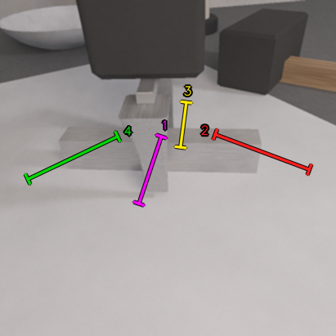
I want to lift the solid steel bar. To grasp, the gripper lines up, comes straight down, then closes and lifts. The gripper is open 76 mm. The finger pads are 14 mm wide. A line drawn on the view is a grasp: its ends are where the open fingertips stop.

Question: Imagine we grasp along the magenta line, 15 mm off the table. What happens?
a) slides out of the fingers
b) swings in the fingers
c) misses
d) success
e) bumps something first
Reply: d
